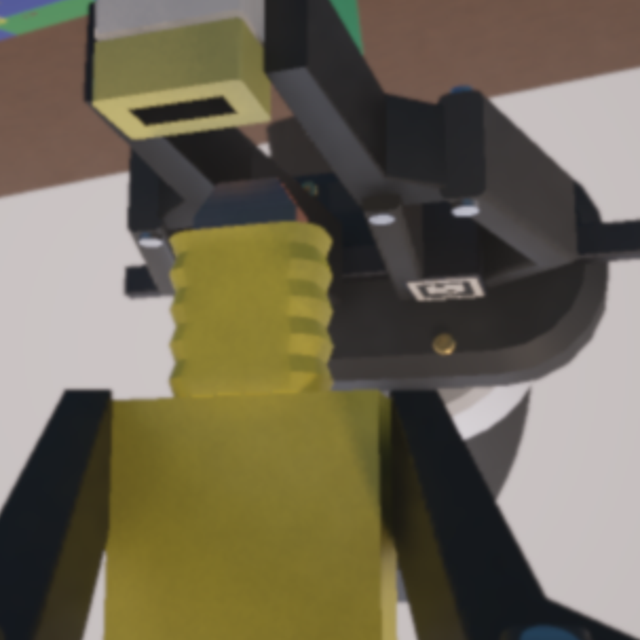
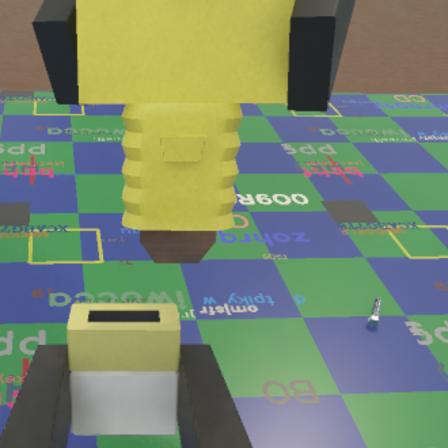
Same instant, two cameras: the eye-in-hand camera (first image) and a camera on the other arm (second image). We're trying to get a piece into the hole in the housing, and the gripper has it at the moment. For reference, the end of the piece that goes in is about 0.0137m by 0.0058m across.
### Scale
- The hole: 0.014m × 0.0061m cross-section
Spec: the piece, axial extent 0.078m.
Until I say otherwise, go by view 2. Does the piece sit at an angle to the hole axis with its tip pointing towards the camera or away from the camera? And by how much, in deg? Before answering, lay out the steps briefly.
If it were straight, the piece would be seen about 72° from end-on
It's seen about 72° from end-on
Its rear end leans 72 - 72 = 0°
=> 0°
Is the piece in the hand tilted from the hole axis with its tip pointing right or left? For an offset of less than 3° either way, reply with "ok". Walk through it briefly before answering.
Tip at (176, 260)
30 mm back along its center line: (182, 91)
If it were straight, that would be at (181, 90)
The difference has a component of 0.6 px right
At about 5.95 px/mm, that's 0.6 / 5.95 = 0.1 mm
Its rear end leans asin(0.1 / 30) = 0° that way
=> ok
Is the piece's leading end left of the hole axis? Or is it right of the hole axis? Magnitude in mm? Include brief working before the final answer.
Tip at (176, 260), hole at (123, 316)
Gap along the axis ≈ 11.5 mm
Pushed straight in, it lands at (174, 316)
Its miss has a component of 50.3 px right
Scale that way ≈ 5.12 px/mm
Offset = 50.3 / 5.12 = 9.8 mm
=> Right, 9.8 mm
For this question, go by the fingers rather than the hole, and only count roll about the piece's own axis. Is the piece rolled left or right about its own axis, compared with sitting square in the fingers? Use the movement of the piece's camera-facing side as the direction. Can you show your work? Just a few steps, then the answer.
Across its tip, its midline runs from (154, 260) to (197, 260)
Square in the fingers, that would run from (155, 258) to (197, 262)
So it's rolled about 17° right
=> Right
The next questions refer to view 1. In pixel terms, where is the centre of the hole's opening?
(182, 111)
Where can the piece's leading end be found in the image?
(251, 184)
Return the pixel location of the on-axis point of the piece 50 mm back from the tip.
(249, 574)
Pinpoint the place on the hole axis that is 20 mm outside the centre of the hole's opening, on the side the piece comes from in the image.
(179, 252)
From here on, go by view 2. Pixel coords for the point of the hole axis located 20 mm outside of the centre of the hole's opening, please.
(123, 215)
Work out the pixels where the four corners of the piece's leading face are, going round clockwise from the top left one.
(154, 257), (196, 257), (198, 263), (154, 263)
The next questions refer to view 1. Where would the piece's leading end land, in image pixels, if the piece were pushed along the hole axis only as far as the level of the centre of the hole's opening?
(251, 102)
